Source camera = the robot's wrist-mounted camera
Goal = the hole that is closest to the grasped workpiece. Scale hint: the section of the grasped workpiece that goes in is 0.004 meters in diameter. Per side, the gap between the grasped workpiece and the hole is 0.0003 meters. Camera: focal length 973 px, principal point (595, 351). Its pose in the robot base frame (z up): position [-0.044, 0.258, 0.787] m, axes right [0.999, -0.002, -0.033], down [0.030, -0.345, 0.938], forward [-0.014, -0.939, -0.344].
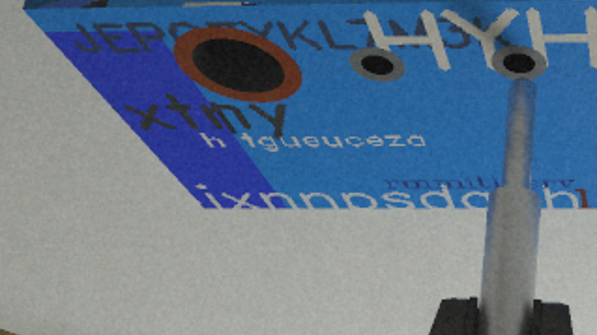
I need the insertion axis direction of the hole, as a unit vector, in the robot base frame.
[0.00, 0.00, -1.00]
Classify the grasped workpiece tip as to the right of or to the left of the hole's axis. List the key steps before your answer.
Tip at (523, 83), hole at (519, 63)
Gap along the axis ≈ 2.9 mm
Pushed straight in, it lands at (524, 66)
Its miss has a component of 5.7 px to the right
Scale that way ≈ 7.09 px/mm
Offset = 5.7 / 7.09 = 0.8 mm
=> right
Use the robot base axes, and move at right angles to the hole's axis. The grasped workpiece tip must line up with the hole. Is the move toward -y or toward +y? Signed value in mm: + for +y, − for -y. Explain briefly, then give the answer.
Move to the right ≈ -0.8 mm, along [0.99, -0.12, 0.00]
Move away from the viewer ≈ -0.6 mm, along [-0.12, -0.99, 0.00]
y: -0.8 × -0.12 + -0.6 × -0.99 = 0.7 mm
=> 0.7
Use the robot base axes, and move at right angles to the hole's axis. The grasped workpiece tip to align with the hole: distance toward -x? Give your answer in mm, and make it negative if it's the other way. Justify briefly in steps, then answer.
Move to the right ≈ -0.8 mm, along [0.99, -0.12, 0.00]
Move away from the viewer ≈ -0.6 mm, along [-0.12, -0.99, 0.00]
x: -0.8 × 0.99 + -0.6 × -0.12 = -0.7 mm
=> 0.7
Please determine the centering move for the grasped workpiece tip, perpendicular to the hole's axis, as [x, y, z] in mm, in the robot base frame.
[-0.7, 0.7, 0.0]
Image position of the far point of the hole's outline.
(518, 72)
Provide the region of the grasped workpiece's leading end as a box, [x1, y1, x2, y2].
[513, 78, 533, 89]
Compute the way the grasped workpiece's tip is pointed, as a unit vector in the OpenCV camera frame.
[0.04, -0.95, 0.31]
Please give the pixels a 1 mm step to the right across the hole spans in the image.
7.1
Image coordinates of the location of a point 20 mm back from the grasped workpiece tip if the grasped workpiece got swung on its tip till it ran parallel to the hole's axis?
(514, 209)
